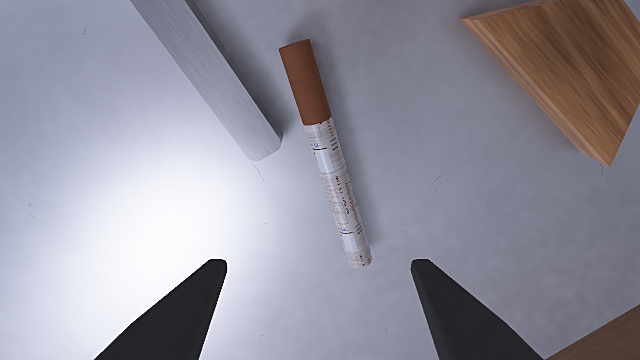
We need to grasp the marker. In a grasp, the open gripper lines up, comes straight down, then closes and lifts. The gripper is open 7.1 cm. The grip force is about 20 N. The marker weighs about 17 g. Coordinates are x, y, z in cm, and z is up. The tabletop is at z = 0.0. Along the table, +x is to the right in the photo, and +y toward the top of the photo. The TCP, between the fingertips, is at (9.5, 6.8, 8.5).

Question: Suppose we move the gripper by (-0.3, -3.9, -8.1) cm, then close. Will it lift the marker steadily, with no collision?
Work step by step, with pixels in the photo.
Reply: Open fingertips: (260, 230) and (369, 230)
Their height above the table: 0.5 cm
Way in: clear.
The fingers overlap it by 1.1 cm from their tips.
Width at the pads: 1.5 cm
Once gripped, the pads press on it head-on.
Weight: about 17 g
Center of mass: (331, 167), 4.8 cm horizontally from the middle of where it's gripped
The pads can hold that.
Answer: Yes

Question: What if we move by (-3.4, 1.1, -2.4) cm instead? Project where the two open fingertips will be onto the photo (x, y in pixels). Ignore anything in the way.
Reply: (159, 208) and (322, 208)

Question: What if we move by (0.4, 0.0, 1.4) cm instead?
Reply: (230, 292) and (433, 292)
